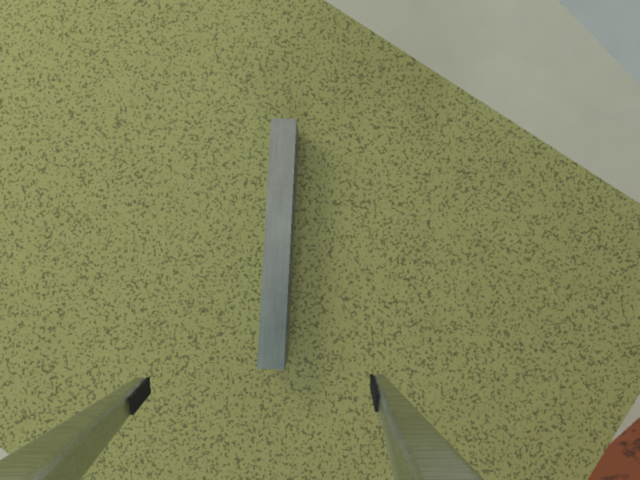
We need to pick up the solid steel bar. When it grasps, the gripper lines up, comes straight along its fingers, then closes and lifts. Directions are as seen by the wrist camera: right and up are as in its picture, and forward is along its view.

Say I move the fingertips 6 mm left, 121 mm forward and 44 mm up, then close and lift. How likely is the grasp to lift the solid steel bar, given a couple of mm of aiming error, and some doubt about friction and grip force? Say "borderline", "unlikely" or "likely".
borderline
